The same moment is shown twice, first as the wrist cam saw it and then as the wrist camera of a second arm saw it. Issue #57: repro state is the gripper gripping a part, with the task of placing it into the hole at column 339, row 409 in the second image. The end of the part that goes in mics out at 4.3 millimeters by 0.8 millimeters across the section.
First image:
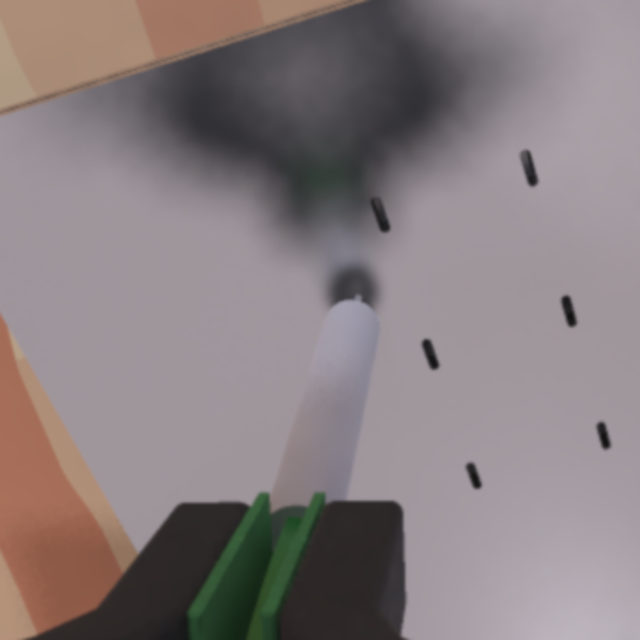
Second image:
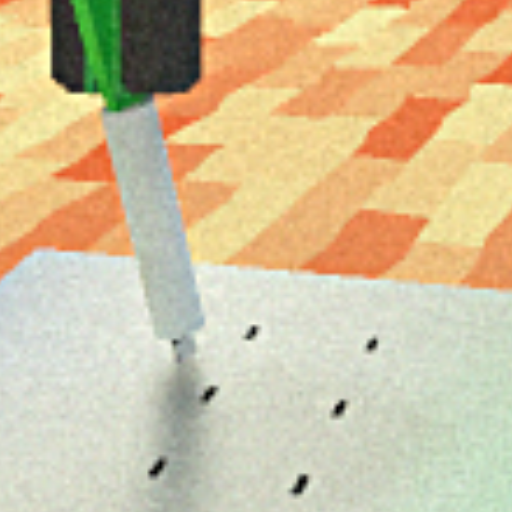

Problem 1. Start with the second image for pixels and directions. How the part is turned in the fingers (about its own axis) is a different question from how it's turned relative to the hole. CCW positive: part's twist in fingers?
-11°
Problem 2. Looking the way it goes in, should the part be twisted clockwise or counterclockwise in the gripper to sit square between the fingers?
It should be twisted counterclockwise in the gripper.
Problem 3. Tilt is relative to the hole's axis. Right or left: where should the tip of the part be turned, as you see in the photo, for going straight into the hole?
left
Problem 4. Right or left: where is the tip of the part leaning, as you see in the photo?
right
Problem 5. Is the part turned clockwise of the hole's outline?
Yes.
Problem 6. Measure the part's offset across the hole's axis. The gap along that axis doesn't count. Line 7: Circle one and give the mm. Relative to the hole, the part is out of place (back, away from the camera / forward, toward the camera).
Back, away from the camera, 17.3 mm
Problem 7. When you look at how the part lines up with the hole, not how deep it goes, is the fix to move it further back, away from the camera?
No
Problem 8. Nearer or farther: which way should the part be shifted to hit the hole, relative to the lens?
Nearer
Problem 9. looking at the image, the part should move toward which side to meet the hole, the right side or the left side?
the right side
